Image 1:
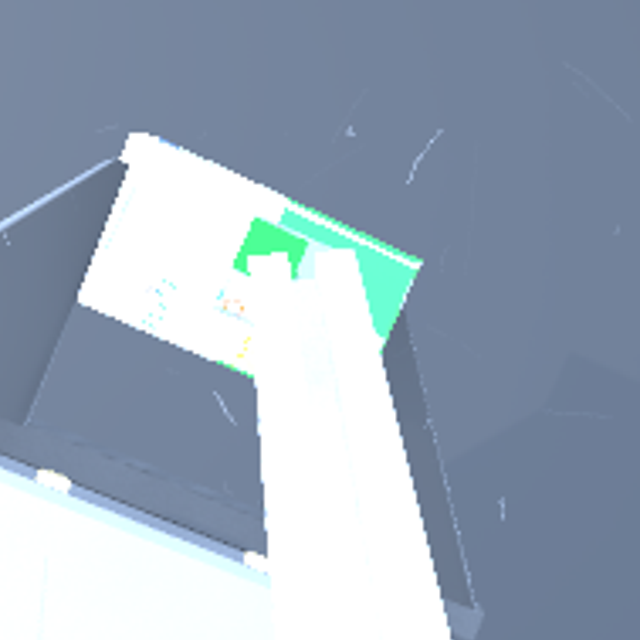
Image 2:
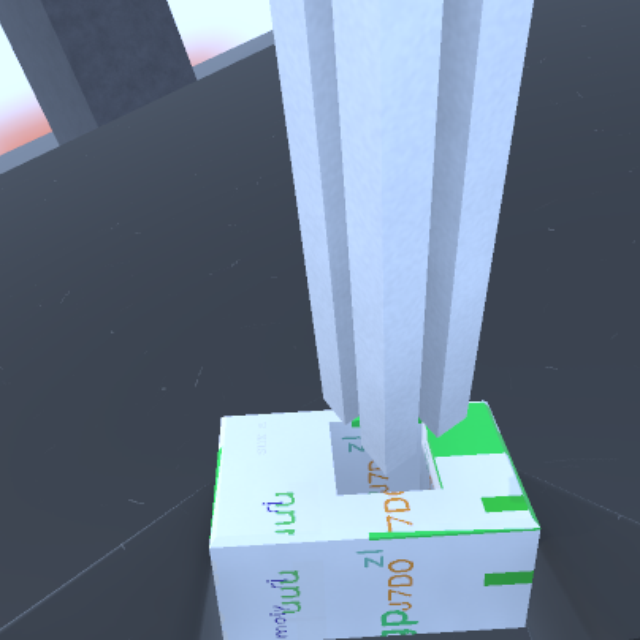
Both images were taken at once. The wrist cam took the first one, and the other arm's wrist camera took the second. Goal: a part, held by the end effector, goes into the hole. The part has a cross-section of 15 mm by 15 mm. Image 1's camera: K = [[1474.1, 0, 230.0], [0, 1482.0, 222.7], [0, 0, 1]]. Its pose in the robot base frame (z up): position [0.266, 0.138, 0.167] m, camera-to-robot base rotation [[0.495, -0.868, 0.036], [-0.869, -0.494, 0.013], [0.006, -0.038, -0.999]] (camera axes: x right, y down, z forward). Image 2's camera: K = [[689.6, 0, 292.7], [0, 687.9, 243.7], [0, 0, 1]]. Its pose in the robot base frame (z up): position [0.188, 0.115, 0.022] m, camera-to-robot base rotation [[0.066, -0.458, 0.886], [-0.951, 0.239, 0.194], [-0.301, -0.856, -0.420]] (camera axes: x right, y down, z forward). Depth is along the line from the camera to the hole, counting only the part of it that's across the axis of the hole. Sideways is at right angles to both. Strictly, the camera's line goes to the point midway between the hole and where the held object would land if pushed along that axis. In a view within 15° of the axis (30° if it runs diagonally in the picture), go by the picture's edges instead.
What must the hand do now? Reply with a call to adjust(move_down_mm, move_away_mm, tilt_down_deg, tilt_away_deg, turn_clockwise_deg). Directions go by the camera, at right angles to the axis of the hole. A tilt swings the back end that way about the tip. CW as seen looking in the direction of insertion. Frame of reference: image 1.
adjust(-1.0, -1.5, -20, 3, 30)
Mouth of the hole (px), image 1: (279,281)
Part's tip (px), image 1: (303,300)
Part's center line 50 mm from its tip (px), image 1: (330,483)
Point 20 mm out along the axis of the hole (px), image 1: (316,299)
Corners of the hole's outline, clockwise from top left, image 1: (255,212), (346,254), (303,349), (212,308)
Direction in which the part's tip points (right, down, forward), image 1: [-0.02, -0.36, 0.93]
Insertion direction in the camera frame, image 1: [-0.22, -0.09, 0.97]
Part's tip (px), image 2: (393,407)
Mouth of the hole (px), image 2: (382,453)
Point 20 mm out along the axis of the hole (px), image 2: (383,349)
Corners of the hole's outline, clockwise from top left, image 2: (328,422), (422,416), (443,489), (336,495)
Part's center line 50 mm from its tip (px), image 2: (395,146)
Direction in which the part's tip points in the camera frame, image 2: [0.10, 0.68, 0.73]
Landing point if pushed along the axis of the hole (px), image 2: (392,457)
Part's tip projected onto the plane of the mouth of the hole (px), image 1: (285,291)
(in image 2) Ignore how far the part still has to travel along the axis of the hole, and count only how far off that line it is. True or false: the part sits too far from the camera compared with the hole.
False
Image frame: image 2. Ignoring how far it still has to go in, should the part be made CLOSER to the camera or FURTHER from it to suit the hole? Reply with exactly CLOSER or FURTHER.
FURTHER
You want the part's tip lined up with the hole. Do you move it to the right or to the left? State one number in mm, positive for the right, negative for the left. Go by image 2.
-2
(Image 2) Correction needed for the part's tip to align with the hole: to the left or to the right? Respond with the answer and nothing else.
Left
